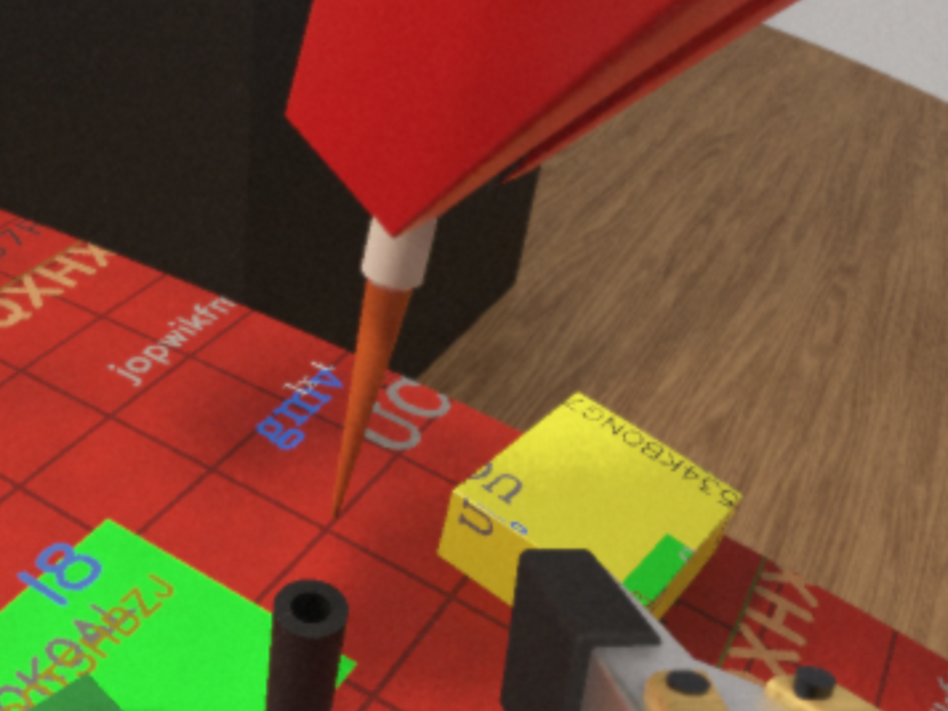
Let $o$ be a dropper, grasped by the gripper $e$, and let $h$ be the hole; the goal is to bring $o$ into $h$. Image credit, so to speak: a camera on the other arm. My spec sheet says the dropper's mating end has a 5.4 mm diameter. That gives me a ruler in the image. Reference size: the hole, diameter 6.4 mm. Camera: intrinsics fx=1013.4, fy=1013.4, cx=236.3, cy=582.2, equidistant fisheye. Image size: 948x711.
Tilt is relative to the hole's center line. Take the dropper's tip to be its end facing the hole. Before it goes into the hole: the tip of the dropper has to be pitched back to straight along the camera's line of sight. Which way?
Away from the lens
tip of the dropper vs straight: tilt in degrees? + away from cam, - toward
-6.4°
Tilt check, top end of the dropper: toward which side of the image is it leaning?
Right
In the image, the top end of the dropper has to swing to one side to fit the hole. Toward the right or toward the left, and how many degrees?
Toward the left, 5.1°
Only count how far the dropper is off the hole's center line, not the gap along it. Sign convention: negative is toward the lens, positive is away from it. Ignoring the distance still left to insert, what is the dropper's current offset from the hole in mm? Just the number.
-2.8
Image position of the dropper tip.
(333, 516)
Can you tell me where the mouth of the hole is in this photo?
(310, 607)
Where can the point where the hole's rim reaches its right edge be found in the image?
(331, 610)
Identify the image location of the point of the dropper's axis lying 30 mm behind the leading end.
(380, 323)
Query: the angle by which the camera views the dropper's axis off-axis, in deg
52.0°
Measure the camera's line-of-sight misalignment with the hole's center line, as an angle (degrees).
40.1°
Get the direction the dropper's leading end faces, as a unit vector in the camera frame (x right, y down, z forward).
[-0.13, 0.72, 0.68]
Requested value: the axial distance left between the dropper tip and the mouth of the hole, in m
0.0230 m
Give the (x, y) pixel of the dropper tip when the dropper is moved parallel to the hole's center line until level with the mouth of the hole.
(319, 622)
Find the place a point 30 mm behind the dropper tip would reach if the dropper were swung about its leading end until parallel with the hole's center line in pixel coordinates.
(356, 334)
